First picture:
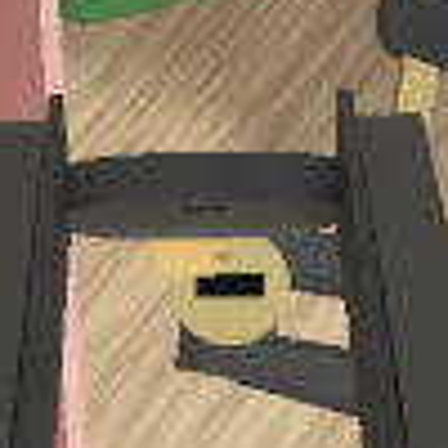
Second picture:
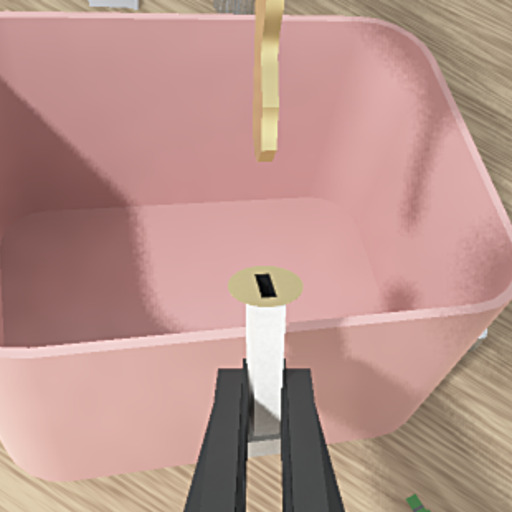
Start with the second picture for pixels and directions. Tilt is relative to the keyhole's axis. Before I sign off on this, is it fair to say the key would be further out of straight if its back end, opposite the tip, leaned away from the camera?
No
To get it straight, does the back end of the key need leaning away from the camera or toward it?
Away from the camera
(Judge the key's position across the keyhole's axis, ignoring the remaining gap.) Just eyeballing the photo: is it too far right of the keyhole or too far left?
It's too far left.
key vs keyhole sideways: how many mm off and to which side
0.7 mm, left
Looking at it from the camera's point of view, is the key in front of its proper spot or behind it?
behind
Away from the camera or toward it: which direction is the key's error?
Away from the camera.
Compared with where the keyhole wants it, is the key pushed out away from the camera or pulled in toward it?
Pushed out
